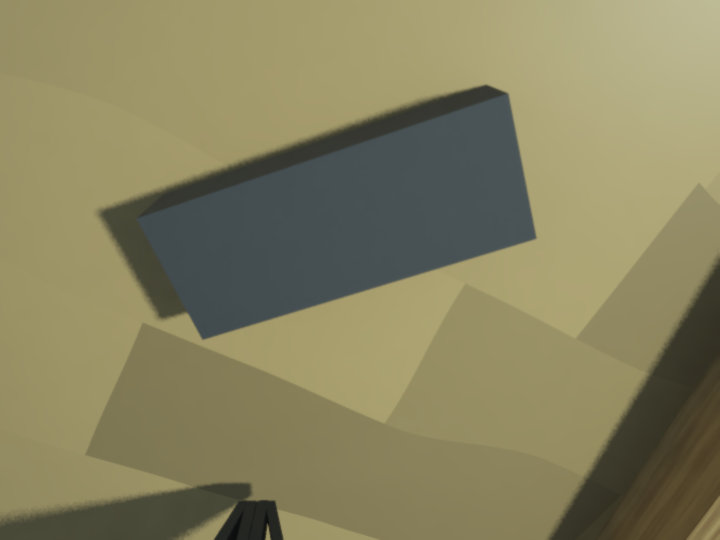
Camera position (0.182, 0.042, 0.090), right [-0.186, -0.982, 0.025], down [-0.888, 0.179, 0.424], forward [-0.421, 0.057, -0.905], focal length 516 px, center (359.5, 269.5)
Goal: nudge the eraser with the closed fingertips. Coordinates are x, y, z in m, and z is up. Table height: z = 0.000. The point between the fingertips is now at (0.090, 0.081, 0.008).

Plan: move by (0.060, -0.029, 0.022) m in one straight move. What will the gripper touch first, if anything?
Nothing
